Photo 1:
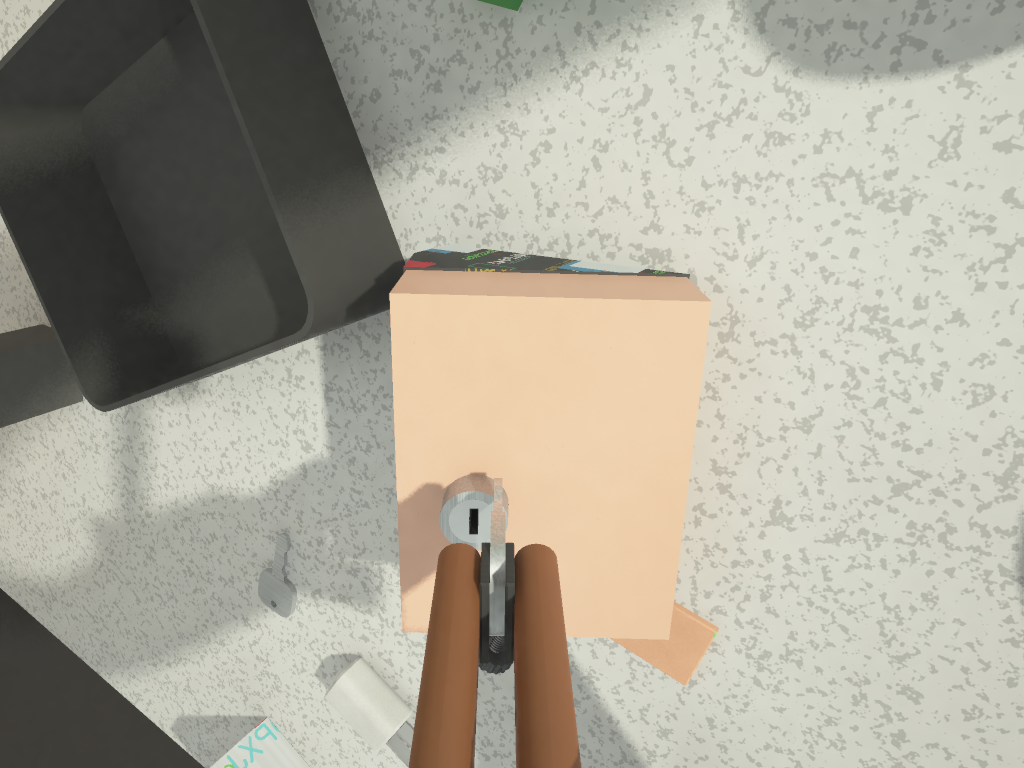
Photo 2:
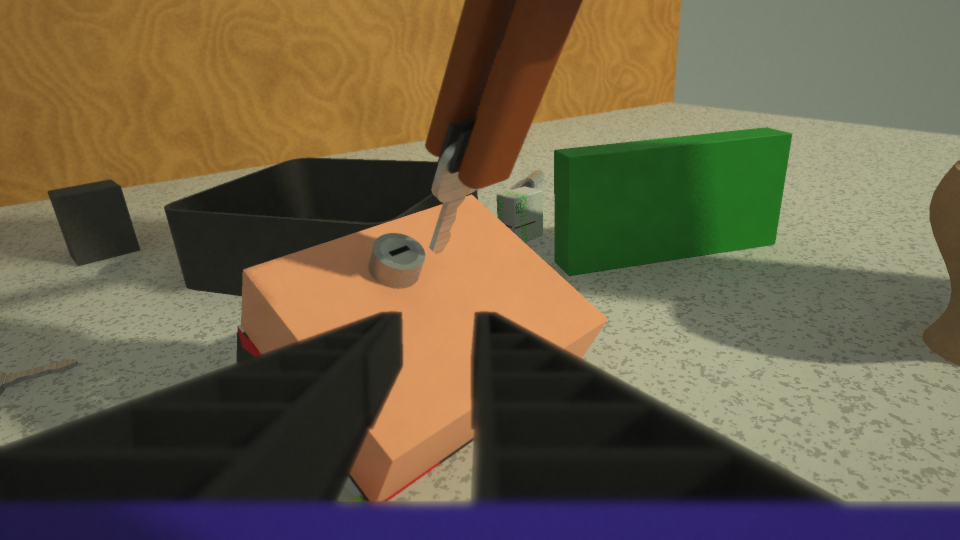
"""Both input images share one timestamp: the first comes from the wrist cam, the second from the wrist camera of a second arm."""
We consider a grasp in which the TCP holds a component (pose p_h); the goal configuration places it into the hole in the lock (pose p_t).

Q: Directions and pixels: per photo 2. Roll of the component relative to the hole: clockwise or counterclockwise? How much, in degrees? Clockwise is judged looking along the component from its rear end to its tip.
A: counterclockwise, 0.4°
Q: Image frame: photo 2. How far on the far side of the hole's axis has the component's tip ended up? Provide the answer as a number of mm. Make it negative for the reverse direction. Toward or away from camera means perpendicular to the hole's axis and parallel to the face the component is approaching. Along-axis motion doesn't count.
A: 6
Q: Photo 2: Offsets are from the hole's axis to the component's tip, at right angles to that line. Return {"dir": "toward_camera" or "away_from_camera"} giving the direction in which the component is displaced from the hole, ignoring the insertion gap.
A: {"dir": "away_from_camera"}
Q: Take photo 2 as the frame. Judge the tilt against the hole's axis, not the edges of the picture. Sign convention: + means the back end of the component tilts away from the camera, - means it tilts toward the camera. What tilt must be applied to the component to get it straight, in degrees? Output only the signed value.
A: +2.6
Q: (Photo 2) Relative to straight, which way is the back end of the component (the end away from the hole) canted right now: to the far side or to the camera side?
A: Camera side
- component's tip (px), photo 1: (498, 481)
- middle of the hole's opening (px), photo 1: (473, 521)
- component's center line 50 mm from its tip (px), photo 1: (497, 601)
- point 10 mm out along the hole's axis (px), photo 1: (471, 541)
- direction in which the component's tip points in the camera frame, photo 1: [-0.01, -0.39, 0.92]
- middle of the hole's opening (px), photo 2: (399, 250)
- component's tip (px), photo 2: (437, 251)
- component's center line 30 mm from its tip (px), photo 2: (457, 191)
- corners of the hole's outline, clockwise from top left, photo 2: (388, 252), (406, 245), (410, 249), (392, 256)
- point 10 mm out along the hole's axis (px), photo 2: (405, 230)
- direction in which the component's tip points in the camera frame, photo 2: [-0.28, 0.66, 0.70]
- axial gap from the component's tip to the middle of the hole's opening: 0 mm
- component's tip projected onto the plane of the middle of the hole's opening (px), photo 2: (437, 252)
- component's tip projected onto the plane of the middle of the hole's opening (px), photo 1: (498, 481)
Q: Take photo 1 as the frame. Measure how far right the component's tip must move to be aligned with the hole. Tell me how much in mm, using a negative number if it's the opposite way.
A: -6
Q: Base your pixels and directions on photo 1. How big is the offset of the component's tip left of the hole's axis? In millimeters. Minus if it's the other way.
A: -6
